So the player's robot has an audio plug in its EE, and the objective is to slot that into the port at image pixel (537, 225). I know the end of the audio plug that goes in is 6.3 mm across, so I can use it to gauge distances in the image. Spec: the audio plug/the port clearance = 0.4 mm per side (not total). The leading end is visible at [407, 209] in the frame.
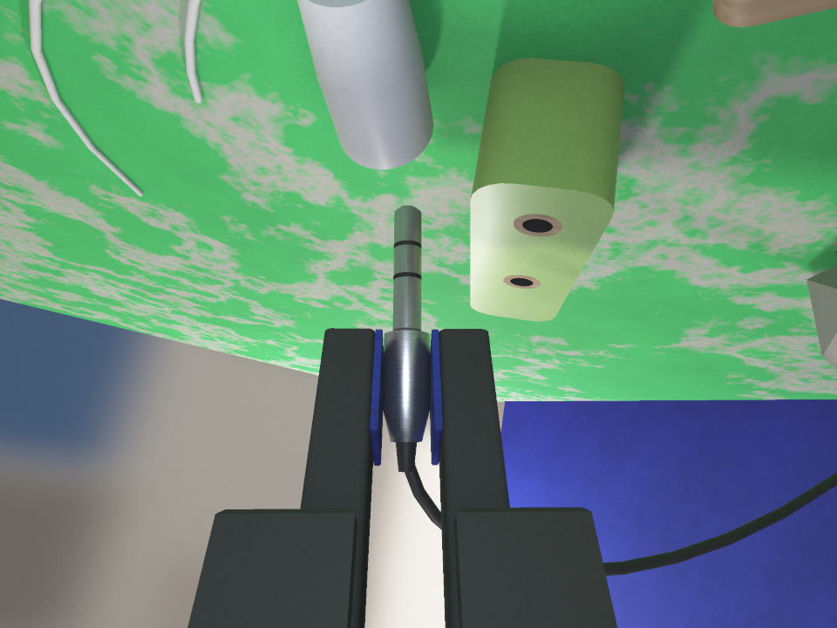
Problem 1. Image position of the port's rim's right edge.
[552, 228]

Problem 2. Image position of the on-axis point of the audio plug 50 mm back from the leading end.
[406, 427]

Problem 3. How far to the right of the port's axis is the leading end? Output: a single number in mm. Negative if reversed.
-30.7

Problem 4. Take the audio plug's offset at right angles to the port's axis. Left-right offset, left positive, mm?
30.7 mm

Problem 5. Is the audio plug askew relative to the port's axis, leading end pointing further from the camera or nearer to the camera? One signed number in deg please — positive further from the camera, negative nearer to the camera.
-3

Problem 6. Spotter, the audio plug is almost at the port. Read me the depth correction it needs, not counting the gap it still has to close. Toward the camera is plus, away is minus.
-1.8 mm

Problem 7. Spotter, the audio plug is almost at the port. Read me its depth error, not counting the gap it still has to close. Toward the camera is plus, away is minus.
+1.8 mm

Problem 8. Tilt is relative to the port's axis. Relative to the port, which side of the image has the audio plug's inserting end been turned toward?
Left

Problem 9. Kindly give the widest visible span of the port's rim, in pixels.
30 px

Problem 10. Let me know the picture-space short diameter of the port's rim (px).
14 px

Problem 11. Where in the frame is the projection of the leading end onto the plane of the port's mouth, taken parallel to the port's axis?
[409, 202]

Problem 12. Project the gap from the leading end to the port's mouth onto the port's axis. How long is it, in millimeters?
1.8 mm
